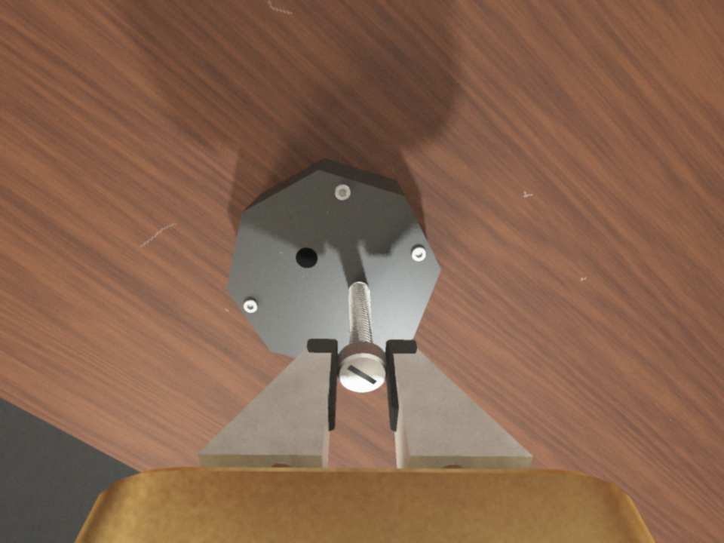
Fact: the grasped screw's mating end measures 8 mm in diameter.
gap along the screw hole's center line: 0.6 mm
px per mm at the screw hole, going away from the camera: 2.5
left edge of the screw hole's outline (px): (295, 256)
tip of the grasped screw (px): (359, 289)
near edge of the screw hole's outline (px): (307, 247)
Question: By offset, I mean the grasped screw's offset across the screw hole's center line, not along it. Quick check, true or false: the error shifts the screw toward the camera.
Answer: False
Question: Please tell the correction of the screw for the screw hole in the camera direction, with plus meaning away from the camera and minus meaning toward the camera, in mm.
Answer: -10.4 mm
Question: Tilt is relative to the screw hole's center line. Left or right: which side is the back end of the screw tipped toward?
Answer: Right
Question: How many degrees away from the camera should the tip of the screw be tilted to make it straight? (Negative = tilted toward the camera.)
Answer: 7.5°
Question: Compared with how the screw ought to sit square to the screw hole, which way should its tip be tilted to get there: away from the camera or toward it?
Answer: Away from the camera
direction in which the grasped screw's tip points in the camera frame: [-0.02, -0.50, 0.86]
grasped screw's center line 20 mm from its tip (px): (360, 320)
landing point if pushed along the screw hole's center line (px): (359, 289)
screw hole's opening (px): (306, 257)
